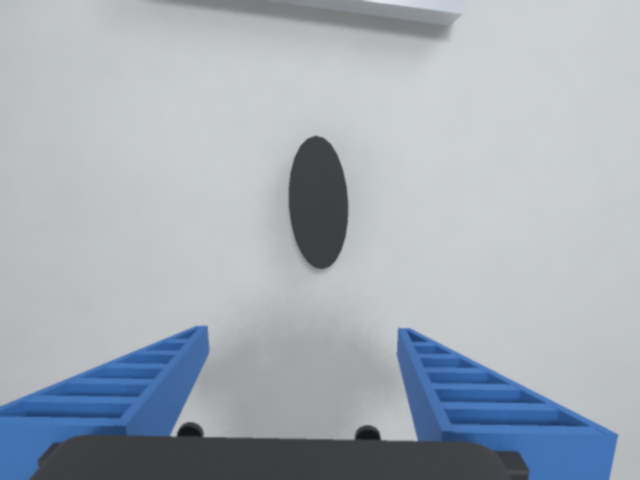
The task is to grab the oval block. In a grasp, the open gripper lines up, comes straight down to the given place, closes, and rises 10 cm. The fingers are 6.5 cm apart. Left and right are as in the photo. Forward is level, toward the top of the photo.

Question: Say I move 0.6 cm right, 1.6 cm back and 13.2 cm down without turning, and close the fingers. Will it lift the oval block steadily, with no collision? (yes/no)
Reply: no
